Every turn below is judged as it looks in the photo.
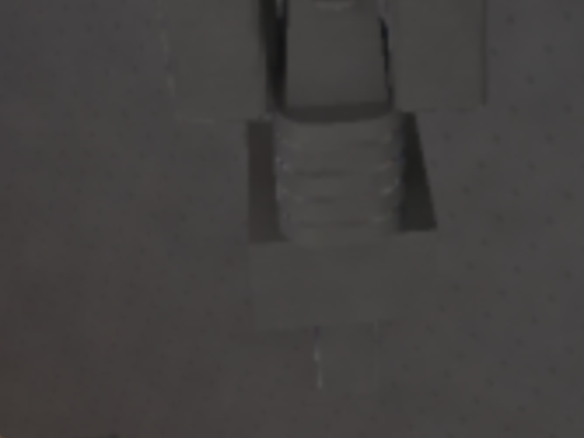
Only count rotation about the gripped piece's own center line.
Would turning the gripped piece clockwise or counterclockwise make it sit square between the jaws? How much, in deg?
Clockwise, 5°
